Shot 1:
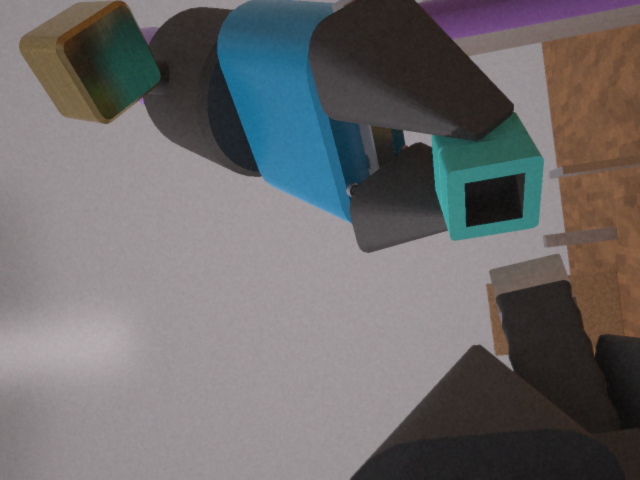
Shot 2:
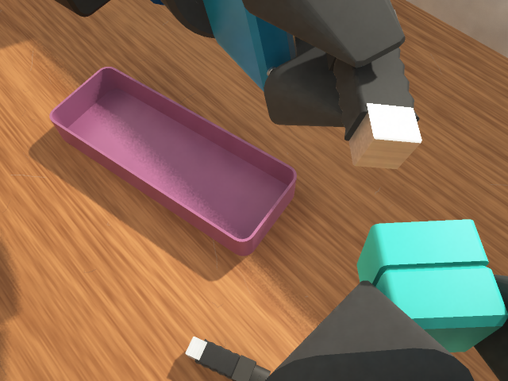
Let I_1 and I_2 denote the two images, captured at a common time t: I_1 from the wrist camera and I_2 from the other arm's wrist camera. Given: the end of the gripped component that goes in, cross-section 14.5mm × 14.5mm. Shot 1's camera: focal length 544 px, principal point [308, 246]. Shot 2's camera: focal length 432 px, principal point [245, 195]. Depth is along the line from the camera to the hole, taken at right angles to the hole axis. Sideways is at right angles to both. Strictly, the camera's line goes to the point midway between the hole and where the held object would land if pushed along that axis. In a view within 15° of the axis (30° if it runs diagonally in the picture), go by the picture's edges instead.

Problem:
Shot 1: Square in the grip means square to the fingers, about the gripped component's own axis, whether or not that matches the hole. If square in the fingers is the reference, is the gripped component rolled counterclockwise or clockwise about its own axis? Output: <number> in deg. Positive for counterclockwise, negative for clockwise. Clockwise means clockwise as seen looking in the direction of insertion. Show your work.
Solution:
Across its tip, its midline runs from [497, 289] to [562, 274]
Square in the fingers, that would run from [497, 281] to [561, 283]
So it's rolled about 22° counterclockwise
So: 22

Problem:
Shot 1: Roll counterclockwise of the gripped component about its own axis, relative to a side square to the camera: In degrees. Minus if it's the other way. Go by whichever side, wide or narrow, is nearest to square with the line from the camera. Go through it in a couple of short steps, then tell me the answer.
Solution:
Across its tip, its midline runs from [497, 289] to [562, 274]
Square to the camera, that would run from [497, 289] to [562, 274]
So it's rolled about 0°
So: 0

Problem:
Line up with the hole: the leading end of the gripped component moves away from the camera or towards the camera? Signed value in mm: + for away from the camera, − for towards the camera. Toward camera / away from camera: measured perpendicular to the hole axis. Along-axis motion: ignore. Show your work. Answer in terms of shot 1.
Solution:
Shot 1: tip at [529, 282], hole at [494, 201]
Shot 2: tip at [386, 155], hole at [410, 245]
Let g be the gap along the axis, d the offset away from shot 1's camera, and s the offset to the right in shot 1
s ≈ 0.0 mm
In shot 1 it looks 19.5 mm out along the axis: 0.66 g + 0.75 d = 19.5
In shot 2 it looks 26.6 mm out along the axis: 0.91 g - 0.26 d - 0.33 s = 26.6
Solving: g = 29.3 mm, d = 0.2 mm
So: -0.2

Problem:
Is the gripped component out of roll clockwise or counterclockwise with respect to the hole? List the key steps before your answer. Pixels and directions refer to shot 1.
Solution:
Across its tip, its midline runs from [497, 289] to [562, 274]
Matched to the hole, that would run from [496, 285] to [562, 279]
So it's rolled about 13° counterclockwise
So: Counterclockwise

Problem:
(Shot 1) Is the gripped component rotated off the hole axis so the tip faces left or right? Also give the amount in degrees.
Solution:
5 degrees right

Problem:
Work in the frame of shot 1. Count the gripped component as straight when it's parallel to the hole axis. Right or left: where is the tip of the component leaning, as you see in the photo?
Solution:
right
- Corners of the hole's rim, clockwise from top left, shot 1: [464, 183], [525, 172], [522, 218], [465, 227]
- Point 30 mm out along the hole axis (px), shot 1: [530, 284]
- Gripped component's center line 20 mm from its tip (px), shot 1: [551, 357]
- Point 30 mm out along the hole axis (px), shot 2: [385, 153]
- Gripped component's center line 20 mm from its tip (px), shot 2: [374, 101]
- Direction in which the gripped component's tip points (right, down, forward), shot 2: [0.03, 0.88, -0.48]
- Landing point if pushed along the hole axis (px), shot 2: [410, 245]
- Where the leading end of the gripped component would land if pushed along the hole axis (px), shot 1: [494, 201]

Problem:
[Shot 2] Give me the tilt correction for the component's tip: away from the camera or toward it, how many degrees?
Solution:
Toward the camera, 5°

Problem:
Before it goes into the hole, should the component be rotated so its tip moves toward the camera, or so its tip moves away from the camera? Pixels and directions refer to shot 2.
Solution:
It should be rotated so its tip moves toward the camera.
